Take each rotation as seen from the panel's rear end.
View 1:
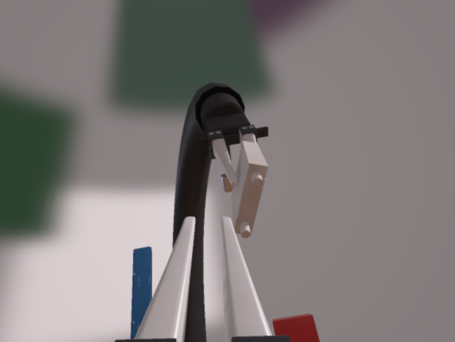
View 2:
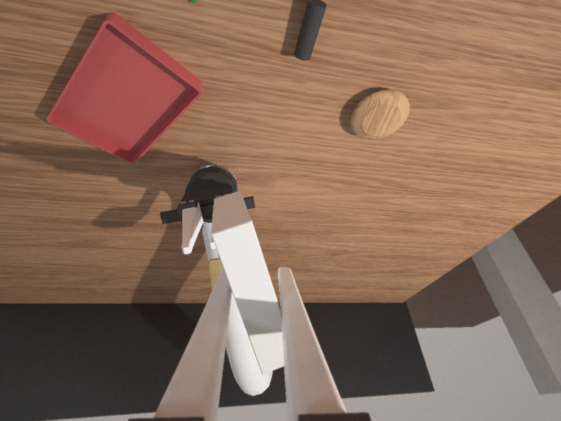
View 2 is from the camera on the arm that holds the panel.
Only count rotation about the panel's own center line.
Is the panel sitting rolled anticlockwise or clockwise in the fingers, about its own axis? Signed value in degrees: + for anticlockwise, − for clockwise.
18

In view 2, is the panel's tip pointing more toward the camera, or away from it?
away

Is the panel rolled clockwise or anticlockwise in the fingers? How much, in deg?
anticlockwise, 18°
